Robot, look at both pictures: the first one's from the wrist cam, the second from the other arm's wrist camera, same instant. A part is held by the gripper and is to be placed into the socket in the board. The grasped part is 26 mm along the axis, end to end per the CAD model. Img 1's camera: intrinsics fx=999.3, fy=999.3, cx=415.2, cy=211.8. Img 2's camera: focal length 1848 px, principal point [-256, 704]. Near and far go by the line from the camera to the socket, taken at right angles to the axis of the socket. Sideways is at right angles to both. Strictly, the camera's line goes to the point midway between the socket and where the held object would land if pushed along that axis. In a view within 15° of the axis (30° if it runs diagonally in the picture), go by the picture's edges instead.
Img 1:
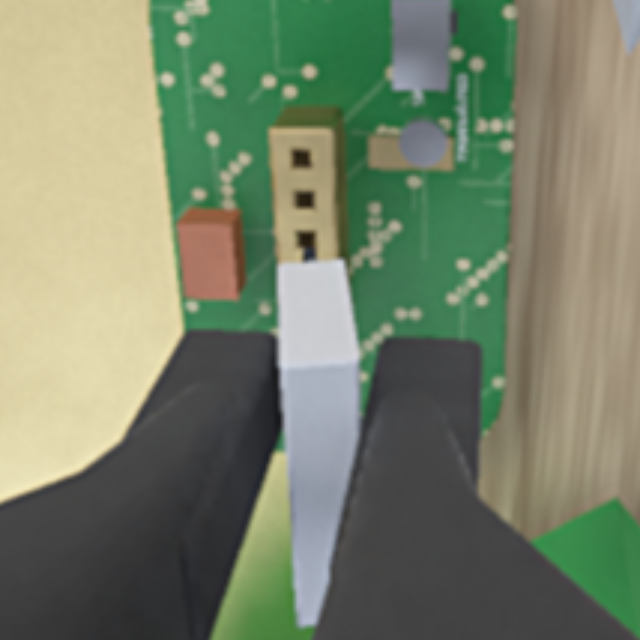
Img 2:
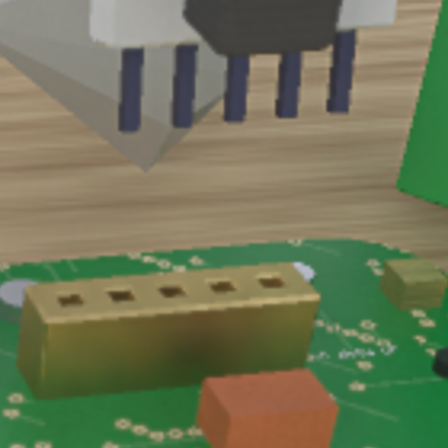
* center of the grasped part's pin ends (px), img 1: [313, 342]
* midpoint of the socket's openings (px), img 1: [305, 241]
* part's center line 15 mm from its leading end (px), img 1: [320, 423]
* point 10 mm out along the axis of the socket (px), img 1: [289, 280]
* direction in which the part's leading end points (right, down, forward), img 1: [-0.13, -0.38, 0.91]
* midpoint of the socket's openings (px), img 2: [173, 289]
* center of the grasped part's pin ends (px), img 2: [233, 121]
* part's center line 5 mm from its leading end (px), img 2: [238, 65]
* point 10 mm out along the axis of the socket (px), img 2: [189, 191]
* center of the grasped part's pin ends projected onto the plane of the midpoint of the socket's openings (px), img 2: [206, 268]
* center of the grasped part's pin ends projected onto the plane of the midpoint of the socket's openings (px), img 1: [335, 277]
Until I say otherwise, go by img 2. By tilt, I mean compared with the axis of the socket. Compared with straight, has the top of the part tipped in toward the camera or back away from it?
It has tipped 11 degrees back away from the camera.
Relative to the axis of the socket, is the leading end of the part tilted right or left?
right
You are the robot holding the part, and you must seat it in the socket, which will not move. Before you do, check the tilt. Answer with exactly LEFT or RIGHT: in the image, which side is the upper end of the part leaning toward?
LEFT
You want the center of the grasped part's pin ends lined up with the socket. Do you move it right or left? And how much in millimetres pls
2.8 mm left
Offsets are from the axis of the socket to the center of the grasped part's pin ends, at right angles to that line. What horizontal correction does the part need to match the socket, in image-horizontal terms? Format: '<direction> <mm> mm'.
left 2.8 mm
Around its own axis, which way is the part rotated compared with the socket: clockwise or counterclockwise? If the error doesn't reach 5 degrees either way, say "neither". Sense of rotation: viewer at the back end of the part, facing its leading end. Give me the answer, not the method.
neither
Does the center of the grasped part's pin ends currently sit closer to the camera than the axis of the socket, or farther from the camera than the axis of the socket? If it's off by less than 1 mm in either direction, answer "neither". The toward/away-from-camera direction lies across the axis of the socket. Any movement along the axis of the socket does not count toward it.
farther
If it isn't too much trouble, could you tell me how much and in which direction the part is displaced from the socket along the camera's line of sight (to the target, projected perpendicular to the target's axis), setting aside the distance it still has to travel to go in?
5.1 mm away from the camera
